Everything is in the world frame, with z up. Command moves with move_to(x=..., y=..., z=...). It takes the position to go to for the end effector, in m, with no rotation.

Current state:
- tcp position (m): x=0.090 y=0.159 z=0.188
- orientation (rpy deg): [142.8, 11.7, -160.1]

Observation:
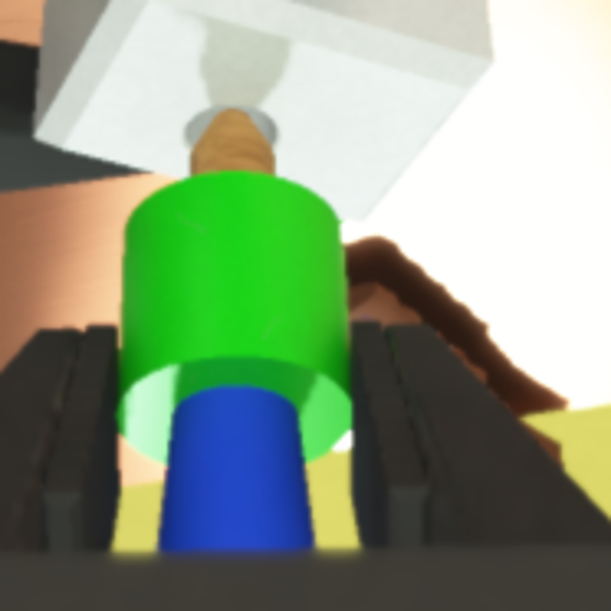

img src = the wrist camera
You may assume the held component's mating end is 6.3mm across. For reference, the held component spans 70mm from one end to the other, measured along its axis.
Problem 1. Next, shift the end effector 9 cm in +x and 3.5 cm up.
move_to(x=0.180, y=0.159, z=0.223)
